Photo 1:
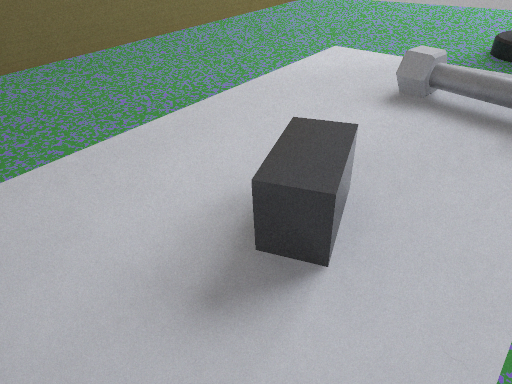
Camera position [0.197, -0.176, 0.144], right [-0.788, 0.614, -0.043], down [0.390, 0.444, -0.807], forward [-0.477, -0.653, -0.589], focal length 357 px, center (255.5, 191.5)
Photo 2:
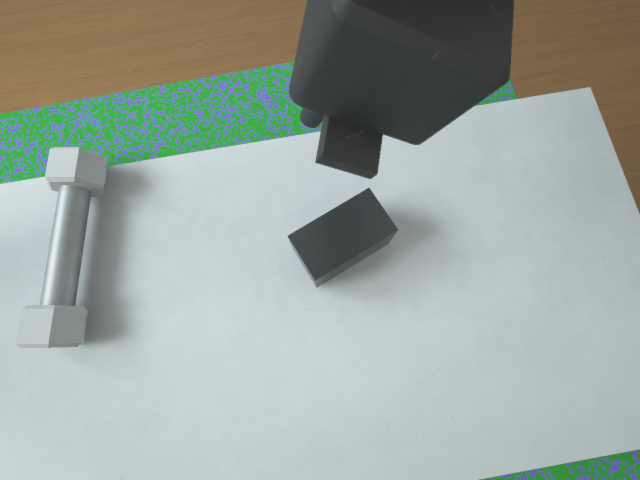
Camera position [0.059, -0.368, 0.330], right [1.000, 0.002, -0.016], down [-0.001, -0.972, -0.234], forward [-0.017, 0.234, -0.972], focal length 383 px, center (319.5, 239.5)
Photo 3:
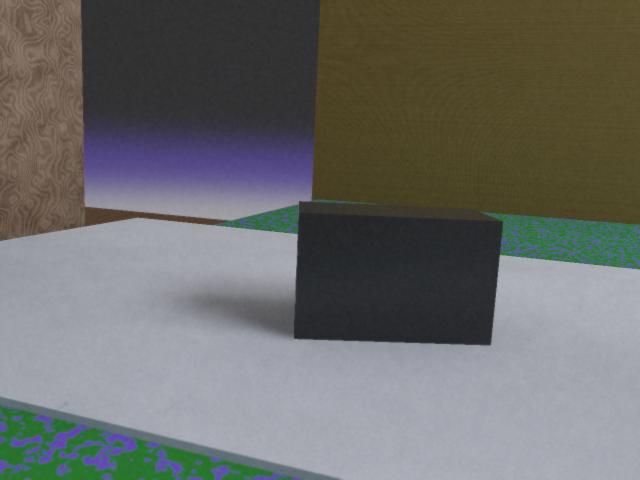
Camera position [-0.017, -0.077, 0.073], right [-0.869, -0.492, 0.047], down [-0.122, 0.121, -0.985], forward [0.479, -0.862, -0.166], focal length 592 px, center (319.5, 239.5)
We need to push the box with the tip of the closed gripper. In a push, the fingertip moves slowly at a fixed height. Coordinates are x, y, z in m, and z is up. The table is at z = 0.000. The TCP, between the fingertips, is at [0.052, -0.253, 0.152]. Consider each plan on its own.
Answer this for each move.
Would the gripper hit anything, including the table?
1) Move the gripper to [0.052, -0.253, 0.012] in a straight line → Yes.
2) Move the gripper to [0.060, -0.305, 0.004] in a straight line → Yes.
